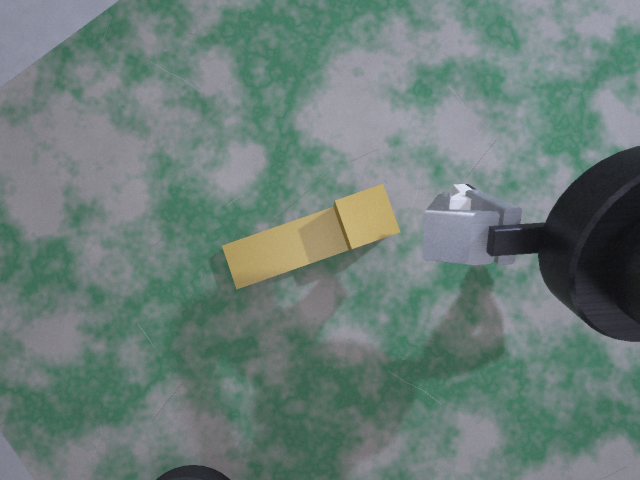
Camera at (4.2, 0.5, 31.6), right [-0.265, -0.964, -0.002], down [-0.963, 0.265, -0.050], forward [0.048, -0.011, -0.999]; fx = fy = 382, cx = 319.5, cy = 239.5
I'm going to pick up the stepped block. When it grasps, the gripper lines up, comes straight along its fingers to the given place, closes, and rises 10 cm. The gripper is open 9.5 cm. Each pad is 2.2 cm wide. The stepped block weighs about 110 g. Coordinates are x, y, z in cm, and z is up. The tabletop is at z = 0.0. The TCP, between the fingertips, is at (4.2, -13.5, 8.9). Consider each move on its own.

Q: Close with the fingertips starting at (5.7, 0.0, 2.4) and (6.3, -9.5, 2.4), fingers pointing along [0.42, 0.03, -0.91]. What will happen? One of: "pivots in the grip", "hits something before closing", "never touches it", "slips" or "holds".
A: holds

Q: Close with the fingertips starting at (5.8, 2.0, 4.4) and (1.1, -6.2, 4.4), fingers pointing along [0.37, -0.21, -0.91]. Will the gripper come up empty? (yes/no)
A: yes

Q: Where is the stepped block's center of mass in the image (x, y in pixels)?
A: (326, 233)
